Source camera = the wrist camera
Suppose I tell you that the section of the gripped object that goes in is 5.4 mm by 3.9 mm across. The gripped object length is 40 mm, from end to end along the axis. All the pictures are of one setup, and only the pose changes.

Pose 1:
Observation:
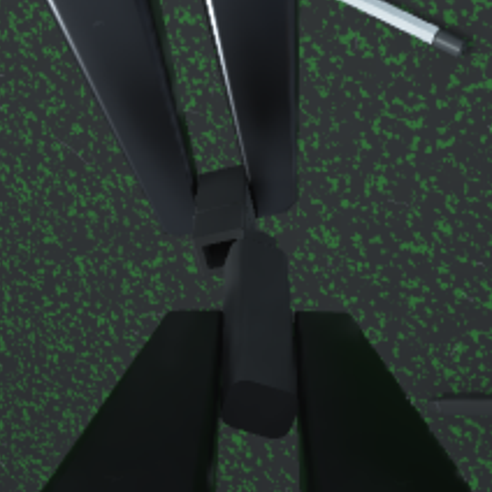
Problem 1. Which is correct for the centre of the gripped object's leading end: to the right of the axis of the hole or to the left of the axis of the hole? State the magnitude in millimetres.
5 mm right

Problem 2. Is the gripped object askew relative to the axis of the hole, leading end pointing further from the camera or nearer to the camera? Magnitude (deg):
0 degrees
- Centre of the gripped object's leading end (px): [255, 237]
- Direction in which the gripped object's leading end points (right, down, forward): [0.02, -0.34, 0.94]
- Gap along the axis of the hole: 6 mm

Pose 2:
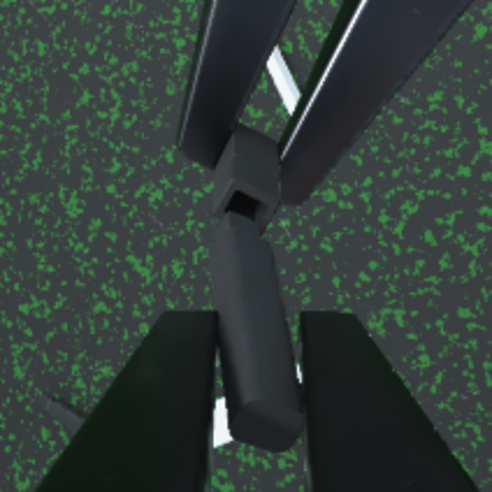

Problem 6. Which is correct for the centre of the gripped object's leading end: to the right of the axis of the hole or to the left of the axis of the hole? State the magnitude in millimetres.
2 mm left

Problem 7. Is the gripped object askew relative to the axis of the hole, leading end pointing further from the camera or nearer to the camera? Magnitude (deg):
9 degrees nearer
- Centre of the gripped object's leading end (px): [235, 220]
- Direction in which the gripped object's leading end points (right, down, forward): [-0.08, -0.46, 0.89]
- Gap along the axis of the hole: 4 mm

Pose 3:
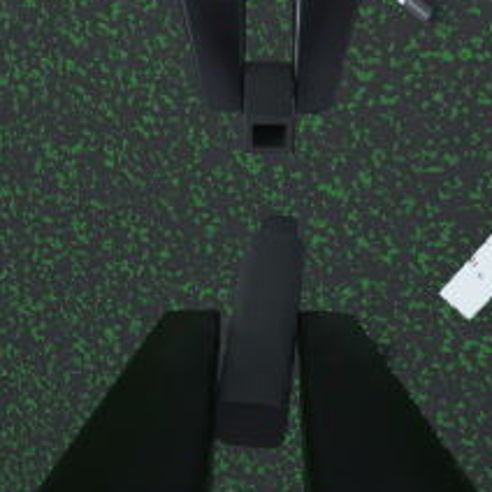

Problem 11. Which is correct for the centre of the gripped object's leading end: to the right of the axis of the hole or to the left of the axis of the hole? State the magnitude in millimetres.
1 mm right

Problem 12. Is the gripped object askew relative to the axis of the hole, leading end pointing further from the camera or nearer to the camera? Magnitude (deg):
4 degrees nearer
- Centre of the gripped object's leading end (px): [280, 221]
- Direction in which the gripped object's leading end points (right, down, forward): [0.14, -0.45, 0.88]
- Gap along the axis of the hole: 24 mm

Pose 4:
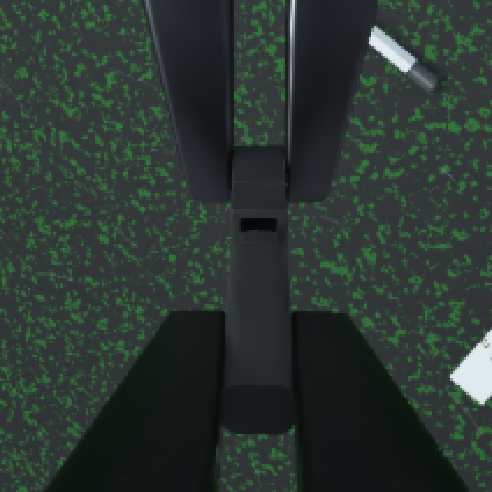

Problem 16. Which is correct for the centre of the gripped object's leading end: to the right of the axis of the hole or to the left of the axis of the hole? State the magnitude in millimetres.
0 mm

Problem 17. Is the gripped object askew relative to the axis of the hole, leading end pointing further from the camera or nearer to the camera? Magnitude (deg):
0 degrees
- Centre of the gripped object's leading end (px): [259, 237]
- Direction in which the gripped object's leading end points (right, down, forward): [0.03, -0.34, 0.94]
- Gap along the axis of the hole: 2 mm

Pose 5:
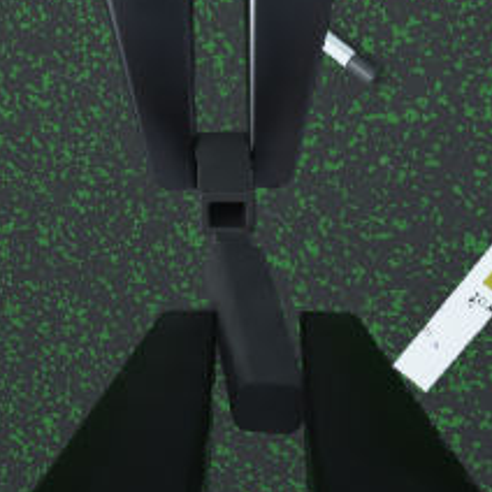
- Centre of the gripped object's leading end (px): [228, 238]
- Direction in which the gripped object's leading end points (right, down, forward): [-0.11, -0.33, 0.94]
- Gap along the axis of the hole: 3 mm

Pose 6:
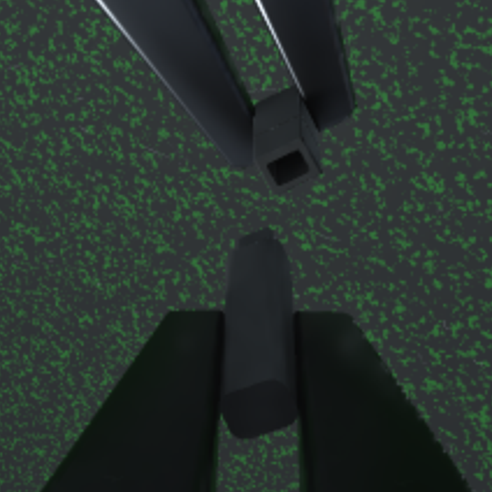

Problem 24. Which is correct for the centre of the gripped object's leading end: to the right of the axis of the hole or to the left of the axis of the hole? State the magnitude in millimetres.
5 mm left

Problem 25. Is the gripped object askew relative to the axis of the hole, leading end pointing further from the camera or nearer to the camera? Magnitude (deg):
0 degrees
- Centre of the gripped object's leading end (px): [259, 237]
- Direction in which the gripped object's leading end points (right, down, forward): [0.03, -0.34, 0.94]
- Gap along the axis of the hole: 9 mm

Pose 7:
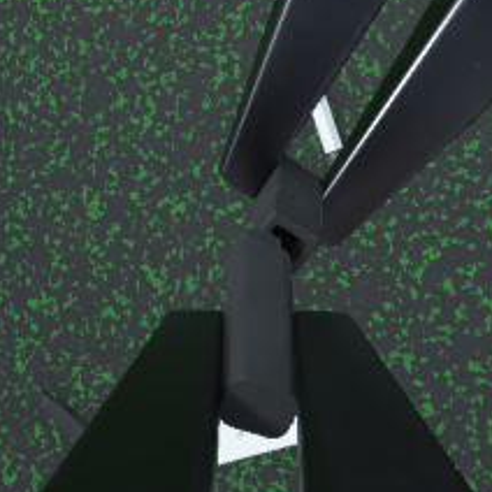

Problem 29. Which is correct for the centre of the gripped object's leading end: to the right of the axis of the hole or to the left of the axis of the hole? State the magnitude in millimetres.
4 mm left

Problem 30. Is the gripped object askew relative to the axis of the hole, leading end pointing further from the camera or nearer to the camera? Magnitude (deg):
2 degrees nearer
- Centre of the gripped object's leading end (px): [259, 237]
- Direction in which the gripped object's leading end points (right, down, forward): [0.03, -0.34, 0.94]
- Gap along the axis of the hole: 0 mm

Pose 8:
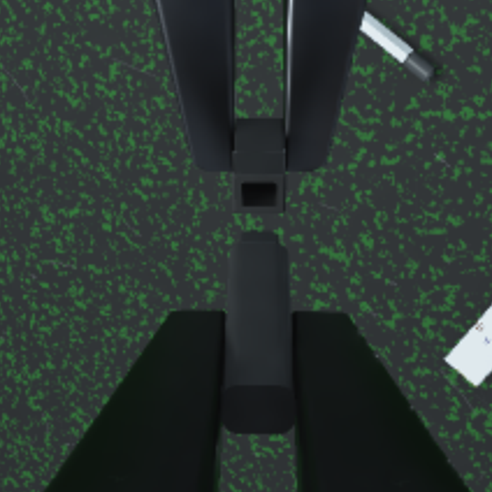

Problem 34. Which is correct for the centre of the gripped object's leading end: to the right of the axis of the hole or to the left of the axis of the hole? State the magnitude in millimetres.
0 mm

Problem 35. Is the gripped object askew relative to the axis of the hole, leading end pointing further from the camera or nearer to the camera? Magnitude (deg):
0 degrees
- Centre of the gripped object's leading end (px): [259, 237]
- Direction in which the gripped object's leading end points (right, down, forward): [0.03, -0.34, 0.94]
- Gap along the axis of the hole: 14 mm
